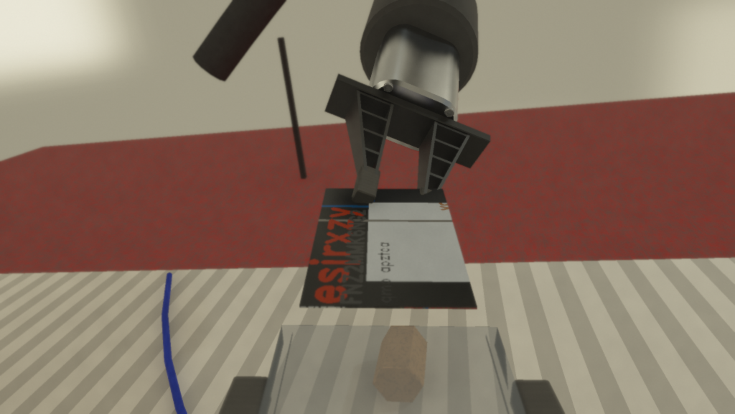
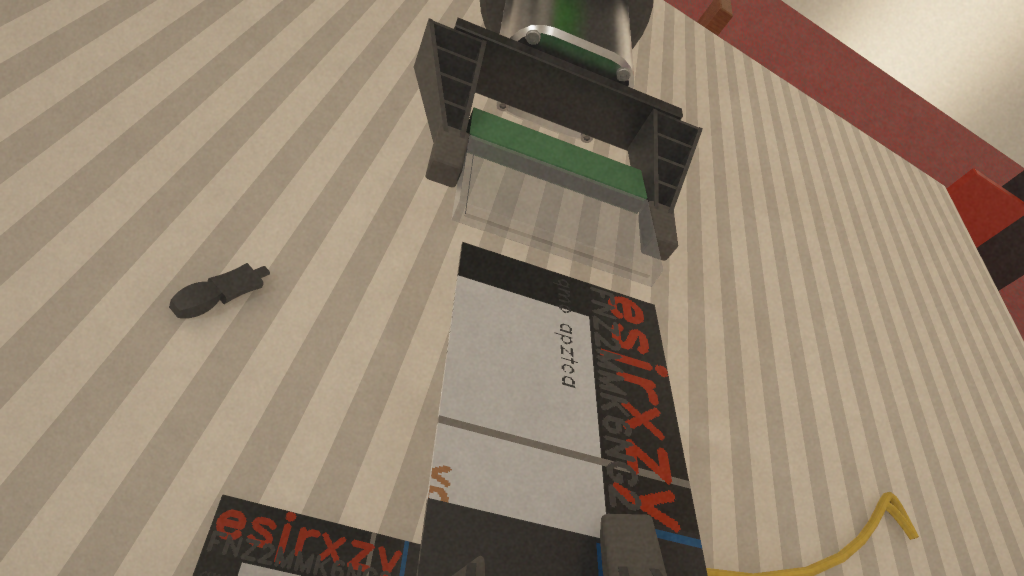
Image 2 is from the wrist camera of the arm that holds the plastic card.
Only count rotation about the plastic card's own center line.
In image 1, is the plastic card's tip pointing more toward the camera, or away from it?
Toward
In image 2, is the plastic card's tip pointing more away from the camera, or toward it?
Away
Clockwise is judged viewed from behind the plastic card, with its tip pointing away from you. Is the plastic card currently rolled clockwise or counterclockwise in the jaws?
Clockwise
